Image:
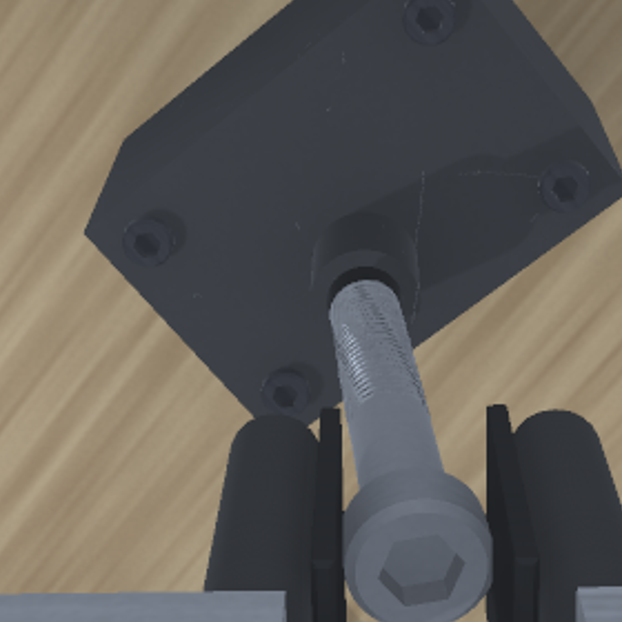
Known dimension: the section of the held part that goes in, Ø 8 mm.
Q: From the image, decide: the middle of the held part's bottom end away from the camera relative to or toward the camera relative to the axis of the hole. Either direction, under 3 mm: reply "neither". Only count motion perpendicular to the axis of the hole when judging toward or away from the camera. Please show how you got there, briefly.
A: Tip at x=365, y=312, hole at x=364, y=302
Gap along the axis ≈ 3.2 mm
Pushed straight in, it lands at x=365, y=300
Its miss has a component of 1.2 px toward the camera
Scale that way ≈ 8.3 px/mm
Offset = 1.2 / 8.3 = 0.1 mm
=> neither

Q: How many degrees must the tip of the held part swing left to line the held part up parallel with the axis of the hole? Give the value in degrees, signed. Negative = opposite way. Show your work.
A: Tip at x=365, y=312
50 mm back along its center line: x=415, y=545
If it were straight, that would be at x=365, y=545
The difference has a component of 50.4 px right
At about 12.06 px/mm, that's 50.4 / 12.06 = 4.2 mm
Its back end leans asin(4.2 / 50) = 5° that way, so its tip points left
=> -5

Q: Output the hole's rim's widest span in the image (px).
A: 76

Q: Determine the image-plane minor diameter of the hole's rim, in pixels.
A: 70

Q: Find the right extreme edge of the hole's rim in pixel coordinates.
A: x=403, y=302

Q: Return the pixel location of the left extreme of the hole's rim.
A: x=326, y=302

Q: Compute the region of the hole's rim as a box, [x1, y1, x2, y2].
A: [326, 266, 403, 337]

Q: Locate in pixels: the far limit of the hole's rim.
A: x=365, y=337

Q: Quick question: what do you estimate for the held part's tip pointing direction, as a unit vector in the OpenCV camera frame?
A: [-0.05, -0.41, 0.91]

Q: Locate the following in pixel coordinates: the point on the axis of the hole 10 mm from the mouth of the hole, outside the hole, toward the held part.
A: x=365, y=338

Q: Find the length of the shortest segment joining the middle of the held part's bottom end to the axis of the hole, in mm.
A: 0.1
